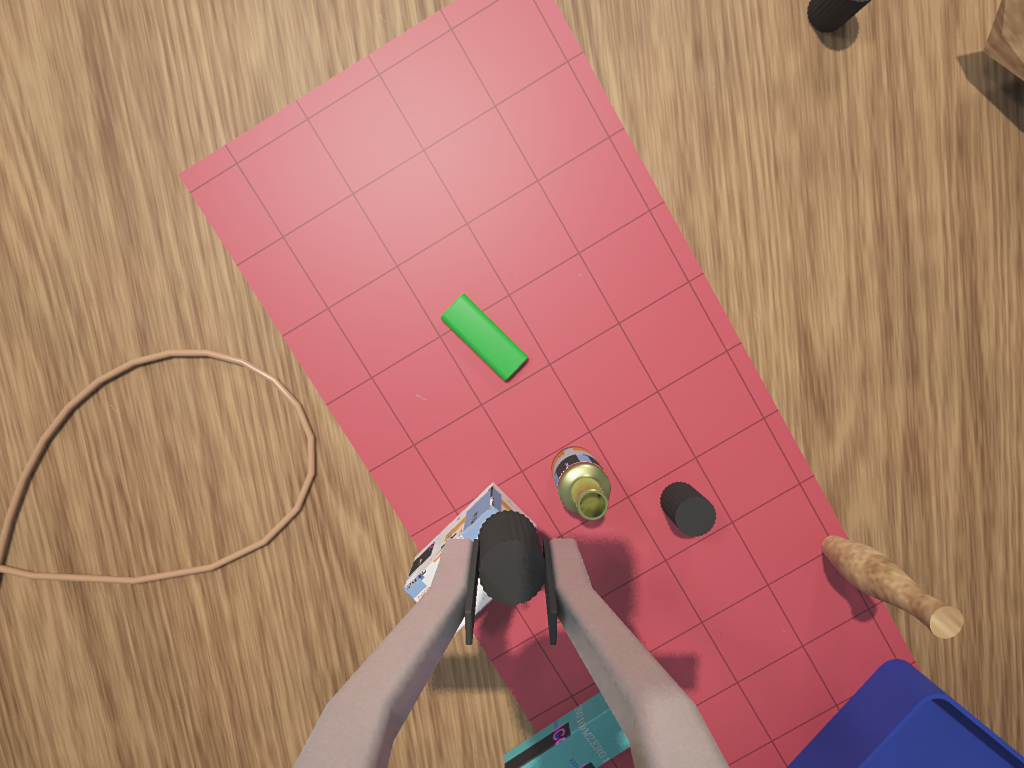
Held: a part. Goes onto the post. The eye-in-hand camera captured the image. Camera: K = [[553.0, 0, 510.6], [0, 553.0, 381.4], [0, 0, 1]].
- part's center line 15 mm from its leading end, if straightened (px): [508, 556]

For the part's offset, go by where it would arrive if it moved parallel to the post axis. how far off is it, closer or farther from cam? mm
closer, 12.9 mm

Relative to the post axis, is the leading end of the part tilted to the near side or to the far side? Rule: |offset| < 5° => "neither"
neither
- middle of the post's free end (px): [592, 505]
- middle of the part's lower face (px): [507, 538]
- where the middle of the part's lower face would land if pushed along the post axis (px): [506, 498]
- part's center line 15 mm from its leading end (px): [510, 556]
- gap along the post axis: 44.4 mm

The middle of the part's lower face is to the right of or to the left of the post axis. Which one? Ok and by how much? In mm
35.2 mm left
